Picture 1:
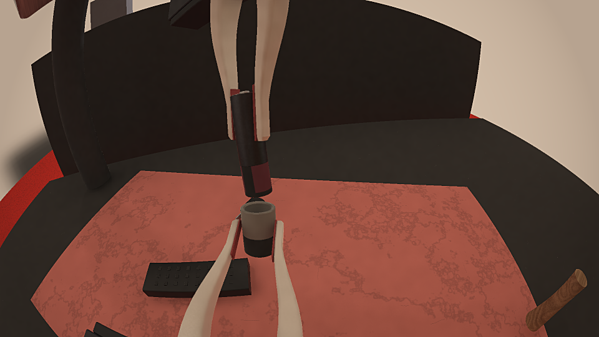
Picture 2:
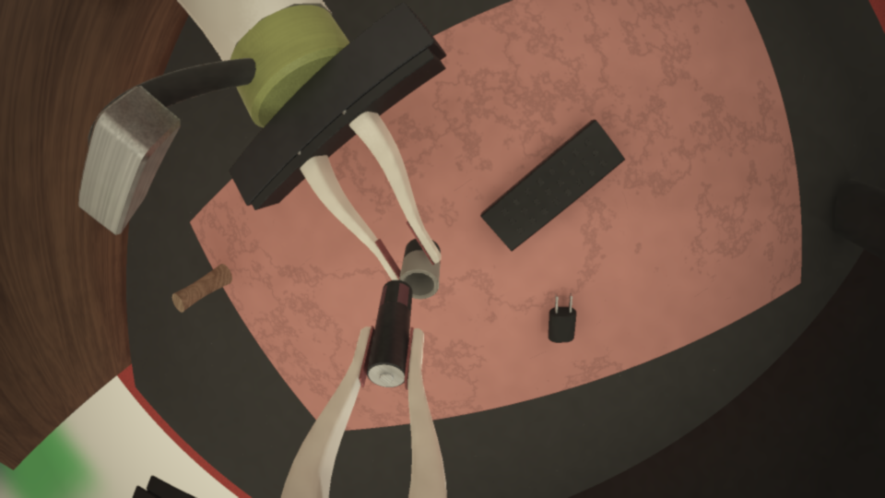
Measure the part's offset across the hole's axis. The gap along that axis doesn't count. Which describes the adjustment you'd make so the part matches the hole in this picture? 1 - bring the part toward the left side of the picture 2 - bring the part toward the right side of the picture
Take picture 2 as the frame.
2
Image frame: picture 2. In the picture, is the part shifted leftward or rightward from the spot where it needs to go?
It's shifted leftward.
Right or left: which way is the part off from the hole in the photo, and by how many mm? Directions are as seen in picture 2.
Left, 9.8 mm
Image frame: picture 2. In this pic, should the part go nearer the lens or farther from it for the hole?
Farther
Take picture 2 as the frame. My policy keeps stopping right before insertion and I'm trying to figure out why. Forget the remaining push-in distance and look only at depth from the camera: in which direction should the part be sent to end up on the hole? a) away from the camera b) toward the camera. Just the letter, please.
a
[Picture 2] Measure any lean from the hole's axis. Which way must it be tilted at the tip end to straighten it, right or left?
right
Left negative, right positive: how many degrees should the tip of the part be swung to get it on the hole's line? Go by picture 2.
1.8°
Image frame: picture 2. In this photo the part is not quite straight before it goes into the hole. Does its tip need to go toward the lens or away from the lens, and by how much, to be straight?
Toward the lens, 7.3°
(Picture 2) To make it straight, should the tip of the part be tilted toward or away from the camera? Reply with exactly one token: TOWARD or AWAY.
TOWARD
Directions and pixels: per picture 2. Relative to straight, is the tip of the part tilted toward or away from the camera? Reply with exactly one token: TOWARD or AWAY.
AWAY
